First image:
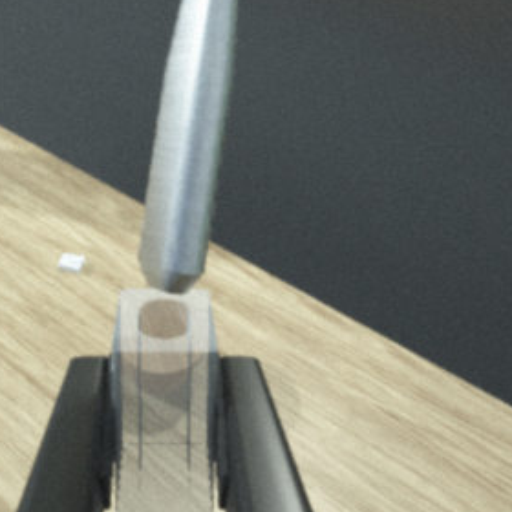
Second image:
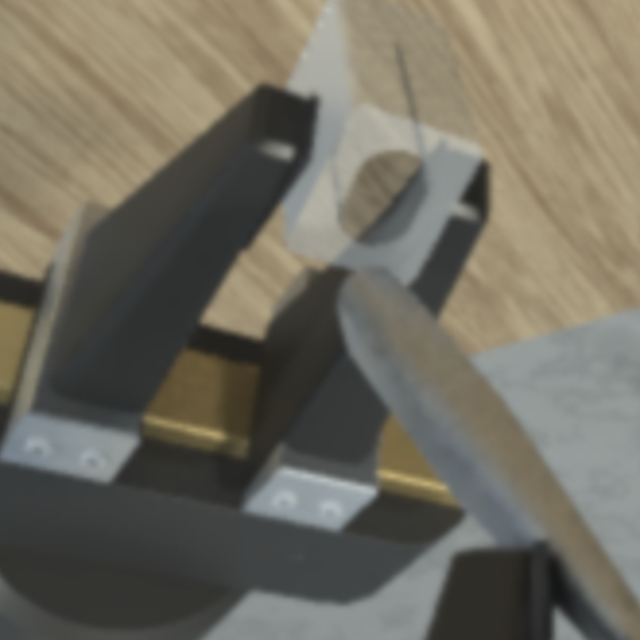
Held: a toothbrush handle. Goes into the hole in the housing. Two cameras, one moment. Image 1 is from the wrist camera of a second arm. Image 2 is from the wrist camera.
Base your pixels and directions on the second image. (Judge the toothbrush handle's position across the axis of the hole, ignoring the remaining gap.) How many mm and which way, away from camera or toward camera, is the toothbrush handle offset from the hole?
8 mm away from the camera.
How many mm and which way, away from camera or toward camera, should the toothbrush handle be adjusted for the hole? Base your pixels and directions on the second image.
8 mm toward the camera.
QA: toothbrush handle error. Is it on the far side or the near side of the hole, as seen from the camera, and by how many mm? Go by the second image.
Far side, 8 mm
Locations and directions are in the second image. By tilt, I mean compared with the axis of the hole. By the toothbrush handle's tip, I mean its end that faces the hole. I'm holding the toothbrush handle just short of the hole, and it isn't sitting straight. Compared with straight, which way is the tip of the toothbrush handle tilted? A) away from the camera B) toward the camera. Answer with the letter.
A
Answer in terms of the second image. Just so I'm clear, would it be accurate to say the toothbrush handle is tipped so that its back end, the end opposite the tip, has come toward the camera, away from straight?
Yes
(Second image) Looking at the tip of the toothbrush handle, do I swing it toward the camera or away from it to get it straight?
Toward
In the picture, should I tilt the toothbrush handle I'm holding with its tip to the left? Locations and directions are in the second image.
No
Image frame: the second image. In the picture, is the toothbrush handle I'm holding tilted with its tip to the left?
Yes
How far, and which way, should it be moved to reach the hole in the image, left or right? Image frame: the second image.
5 mm right
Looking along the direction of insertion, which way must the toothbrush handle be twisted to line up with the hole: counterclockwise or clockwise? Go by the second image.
clockwise
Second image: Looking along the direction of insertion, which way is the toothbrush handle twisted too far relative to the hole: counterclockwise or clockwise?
counterclockwise
